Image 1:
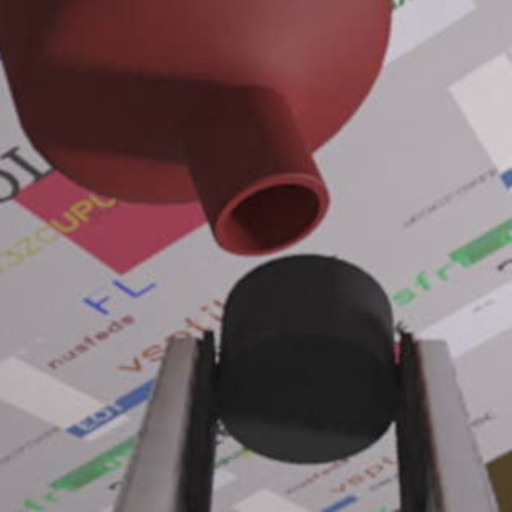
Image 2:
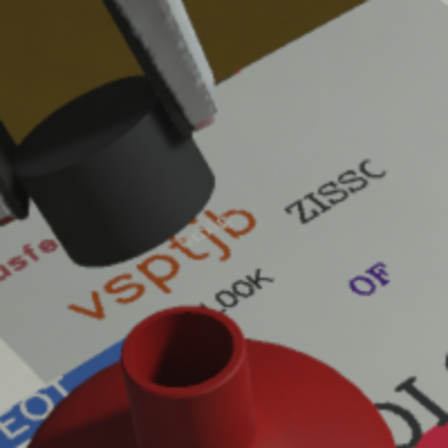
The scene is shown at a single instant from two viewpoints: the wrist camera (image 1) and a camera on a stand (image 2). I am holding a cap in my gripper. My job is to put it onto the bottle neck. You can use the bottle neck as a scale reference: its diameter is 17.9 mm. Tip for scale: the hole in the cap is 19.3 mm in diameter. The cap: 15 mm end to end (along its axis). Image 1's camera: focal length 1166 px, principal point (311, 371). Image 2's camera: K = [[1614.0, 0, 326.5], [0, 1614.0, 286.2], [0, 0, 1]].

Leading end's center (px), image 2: (142, 216)
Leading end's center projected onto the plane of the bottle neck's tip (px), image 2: (162, 325)
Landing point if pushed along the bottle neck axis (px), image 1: (257, 198)
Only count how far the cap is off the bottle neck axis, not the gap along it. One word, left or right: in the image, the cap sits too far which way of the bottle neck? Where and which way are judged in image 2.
left
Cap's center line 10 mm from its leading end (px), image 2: (105, 156)
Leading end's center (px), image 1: (307, 320)
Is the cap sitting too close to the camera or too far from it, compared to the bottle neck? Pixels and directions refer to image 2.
Too far
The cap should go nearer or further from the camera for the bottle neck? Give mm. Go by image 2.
Nearer, 5 mm.
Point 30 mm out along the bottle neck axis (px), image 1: (344, 390)
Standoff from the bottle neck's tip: 21 mm
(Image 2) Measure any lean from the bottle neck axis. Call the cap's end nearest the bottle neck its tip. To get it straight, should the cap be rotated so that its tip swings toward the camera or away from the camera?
Away from the camera
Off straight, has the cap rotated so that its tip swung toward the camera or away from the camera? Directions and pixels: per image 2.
Toward the camera
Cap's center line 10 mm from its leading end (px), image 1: (307, 372)
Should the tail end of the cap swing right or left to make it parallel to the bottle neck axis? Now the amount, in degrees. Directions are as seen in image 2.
19° right
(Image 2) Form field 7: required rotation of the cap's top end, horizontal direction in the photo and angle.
Right, 19°
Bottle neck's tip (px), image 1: (272, 218)
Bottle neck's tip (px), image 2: (182, 348)
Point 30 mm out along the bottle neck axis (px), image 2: (156, 191)
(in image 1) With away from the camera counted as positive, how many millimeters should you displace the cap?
6 mm
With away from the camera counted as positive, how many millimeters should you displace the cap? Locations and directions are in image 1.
6 mm
